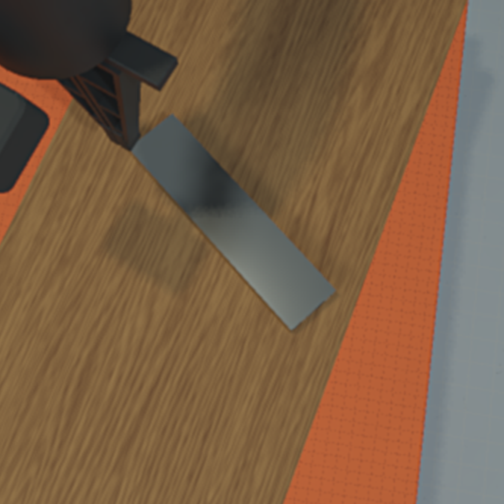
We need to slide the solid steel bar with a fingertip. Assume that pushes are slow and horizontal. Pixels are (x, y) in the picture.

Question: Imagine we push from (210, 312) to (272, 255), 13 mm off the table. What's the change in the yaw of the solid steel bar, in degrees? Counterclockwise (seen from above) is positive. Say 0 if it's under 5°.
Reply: 19
